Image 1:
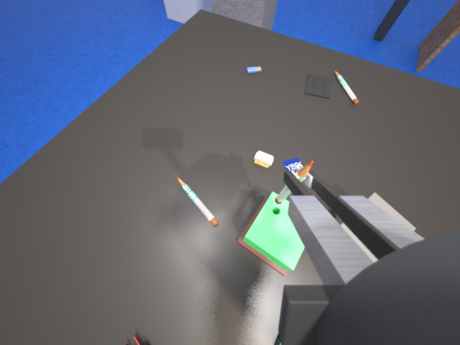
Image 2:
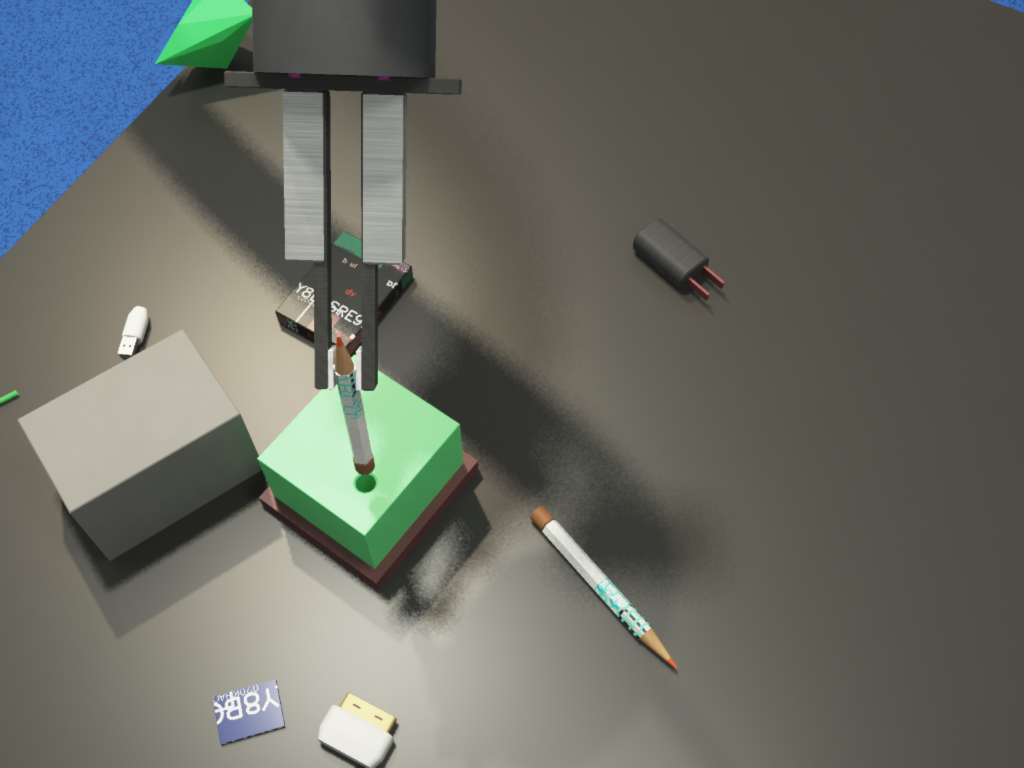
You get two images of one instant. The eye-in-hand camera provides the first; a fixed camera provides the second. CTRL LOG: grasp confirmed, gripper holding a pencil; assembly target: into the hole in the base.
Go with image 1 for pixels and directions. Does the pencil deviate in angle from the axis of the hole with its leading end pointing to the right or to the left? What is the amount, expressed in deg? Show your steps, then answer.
Leading end at [278, 200]
50 mm back along its center line: [289, 188]
If it were straight, that would be at [289, 186]
The difference has a component of 0.7 px to the left
At about 0.96 px/mm, that's 0.7 / 0.96 = 0.7 mm
Its top leans asin(0.7 / 50) = 1° that way, so its leading end points to the right
Answer: 1° right
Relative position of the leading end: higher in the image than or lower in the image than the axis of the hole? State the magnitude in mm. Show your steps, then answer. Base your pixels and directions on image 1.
Leading end at [278, 200], hole at [276, 210]
Gap along the axis ≈ 28.6 mm
Pushed straight in, it lands at [273, 207]
Its miss has a component of 3.6 px toward the top of the picture
Scale that way ≈ 0.71 px/mm
Offset = 3.6 / 0.71 = 5.1 mm
Answer: 5.1 mm higher
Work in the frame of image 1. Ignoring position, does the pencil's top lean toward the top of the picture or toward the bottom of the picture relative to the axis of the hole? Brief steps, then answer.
Leading end at [278, 200]
50 mm back along its center line: [289, 188]
If it were straight, that would be at [289, 186]
The difference has a component of 1.9 px toward the bottom of the picture
At about 0.91 px/mm, that's 1.9 / 0.91 = 2.1 mm
Its top leans asin(2.1 / 50) = 2° that way, so its leading end points toward the top of the picture
Answer: Down
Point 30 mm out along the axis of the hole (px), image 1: [281, 204]
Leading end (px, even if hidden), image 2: [365, 467]
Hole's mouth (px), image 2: [365, 482]
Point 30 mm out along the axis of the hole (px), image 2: [358, 456]
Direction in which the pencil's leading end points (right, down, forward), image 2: [-0.01, 0.53, 0.85]
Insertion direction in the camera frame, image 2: [0.01, 0.49, 0.87]
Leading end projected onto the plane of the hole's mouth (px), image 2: [371, 492]
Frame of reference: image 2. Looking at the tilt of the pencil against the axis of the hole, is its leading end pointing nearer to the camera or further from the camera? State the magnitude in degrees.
2° nearer
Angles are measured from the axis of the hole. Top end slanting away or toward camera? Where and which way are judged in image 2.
away
